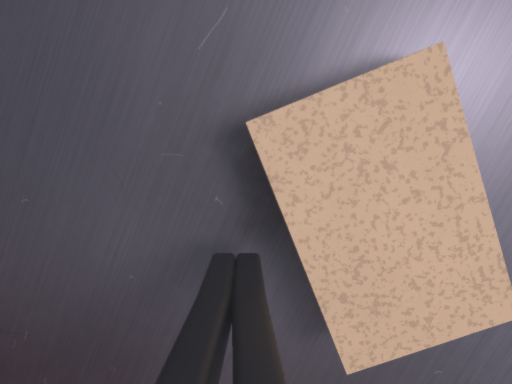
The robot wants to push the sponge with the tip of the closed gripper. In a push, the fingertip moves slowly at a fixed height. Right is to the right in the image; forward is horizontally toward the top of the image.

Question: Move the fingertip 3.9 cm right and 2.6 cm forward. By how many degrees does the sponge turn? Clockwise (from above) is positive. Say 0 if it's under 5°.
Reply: 19
